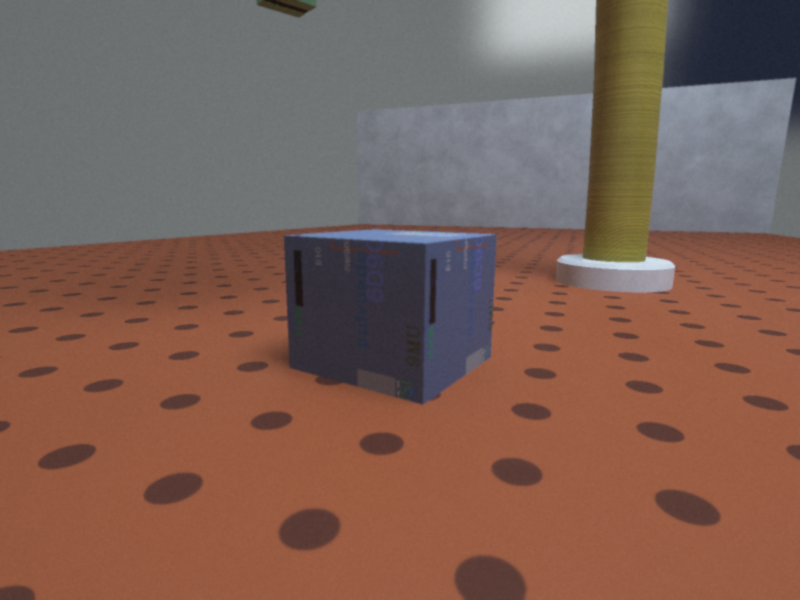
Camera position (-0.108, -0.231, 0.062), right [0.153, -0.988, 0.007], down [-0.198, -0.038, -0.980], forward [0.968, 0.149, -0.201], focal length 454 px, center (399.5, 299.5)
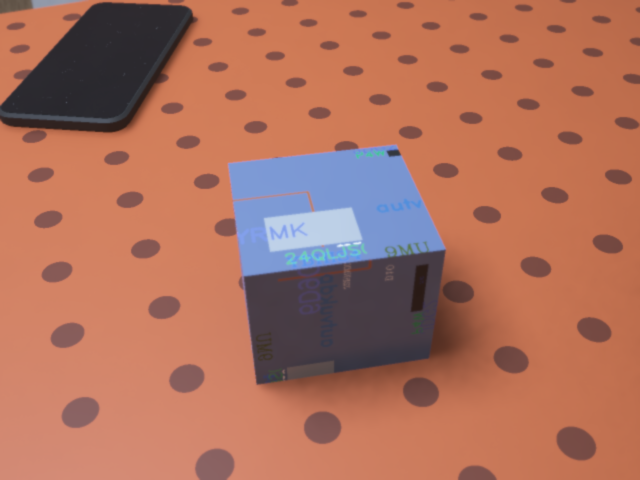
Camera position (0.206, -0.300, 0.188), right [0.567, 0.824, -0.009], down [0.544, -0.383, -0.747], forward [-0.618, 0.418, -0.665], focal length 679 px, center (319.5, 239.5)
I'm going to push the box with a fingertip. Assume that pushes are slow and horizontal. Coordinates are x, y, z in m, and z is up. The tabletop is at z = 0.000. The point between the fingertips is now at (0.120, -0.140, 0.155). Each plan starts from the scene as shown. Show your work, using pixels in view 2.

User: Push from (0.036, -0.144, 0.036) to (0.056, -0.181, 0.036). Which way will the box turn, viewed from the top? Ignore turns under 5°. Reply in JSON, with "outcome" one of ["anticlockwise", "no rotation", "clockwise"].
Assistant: Center of mass: (328, 260)
Path: (402, 143) to (358, 202)
The line of the push goes through the center of mass.
The fingertip meets that side 38° from head-on, so it slides along it, and the force ends up left of the center of mass.
That turns it clockwise.
Answer: {"outcome": "clockwise"}

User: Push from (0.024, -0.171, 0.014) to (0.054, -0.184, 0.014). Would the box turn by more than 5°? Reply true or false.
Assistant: Center of mass: (328, 260)
Path: (330, 194) to (347, 246)
Looking along the push, its line passes 0.011 m left of the center of mass.
Pushing on the left turns it clockwise.
Answer: true

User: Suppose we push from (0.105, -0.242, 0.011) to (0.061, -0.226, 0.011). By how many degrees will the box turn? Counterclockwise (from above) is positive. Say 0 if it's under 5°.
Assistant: Center of mass: (328, 260)
Path: (293, 423) to (264, 310)
Looking along the push, its line passes 0.024 m left of the center of mass.
Pushing on the left turns it clockwise.
Answer: -20
